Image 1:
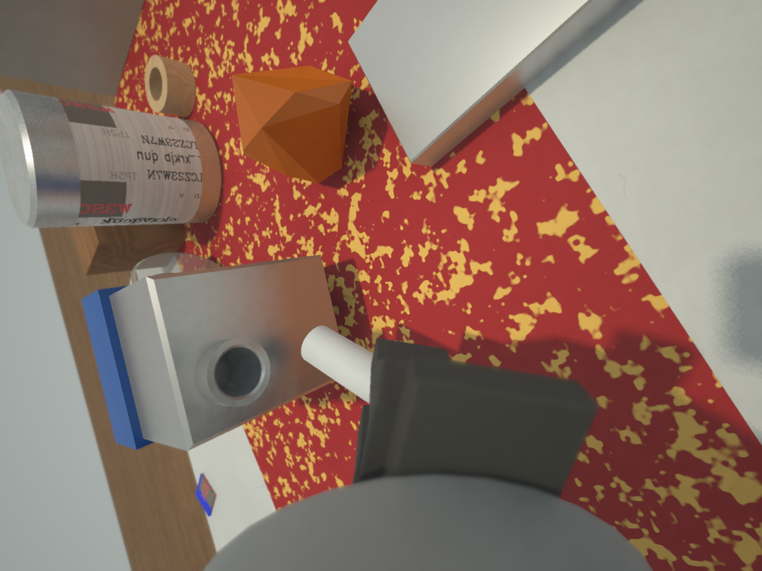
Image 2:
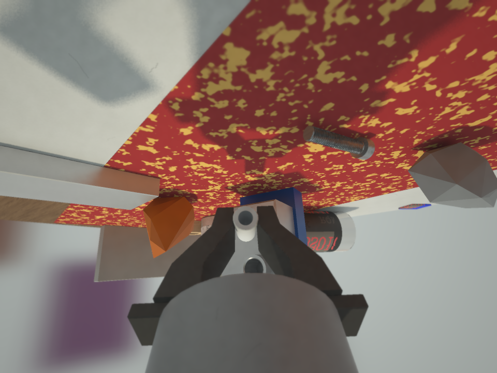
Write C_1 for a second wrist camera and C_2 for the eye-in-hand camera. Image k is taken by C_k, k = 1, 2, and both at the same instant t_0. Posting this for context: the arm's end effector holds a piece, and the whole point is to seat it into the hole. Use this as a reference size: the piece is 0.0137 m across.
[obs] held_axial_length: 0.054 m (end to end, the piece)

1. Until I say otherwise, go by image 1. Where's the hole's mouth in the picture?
[240, 371]
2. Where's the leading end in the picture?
[316, 343]
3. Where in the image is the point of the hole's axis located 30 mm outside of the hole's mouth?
[299, 369]
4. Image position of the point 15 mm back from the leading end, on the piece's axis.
[346, 362]
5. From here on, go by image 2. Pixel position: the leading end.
[246, 232]
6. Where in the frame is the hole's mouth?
[253, 269]
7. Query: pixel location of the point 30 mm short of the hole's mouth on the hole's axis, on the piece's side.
[230, 271]
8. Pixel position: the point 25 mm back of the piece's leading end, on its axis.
[245, 226]
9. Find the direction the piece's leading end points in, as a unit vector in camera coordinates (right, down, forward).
[0.00, 0.32, 0.95]
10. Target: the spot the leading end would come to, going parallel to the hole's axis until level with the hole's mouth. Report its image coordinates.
[249, 232]
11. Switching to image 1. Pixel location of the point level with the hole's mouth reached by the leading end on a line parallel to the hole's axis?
[306, 344]
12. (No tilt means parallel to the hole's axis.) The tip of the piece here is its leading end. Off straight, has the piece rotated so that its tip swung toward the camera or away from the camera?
Toward the camera
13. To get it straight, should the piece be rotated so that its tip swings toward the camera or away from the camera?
Away from the camera
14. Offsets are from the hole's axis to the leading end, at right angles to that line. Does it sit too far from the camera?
Yes.
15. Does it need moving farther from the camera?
No.
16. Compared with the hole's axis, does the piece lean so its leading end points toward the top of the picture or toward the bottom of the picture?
up
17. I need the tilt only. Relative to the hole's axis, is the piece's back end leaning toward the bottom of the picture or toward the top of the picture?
down
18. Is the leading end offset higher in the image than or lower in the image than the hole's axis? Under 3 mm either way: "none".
higher
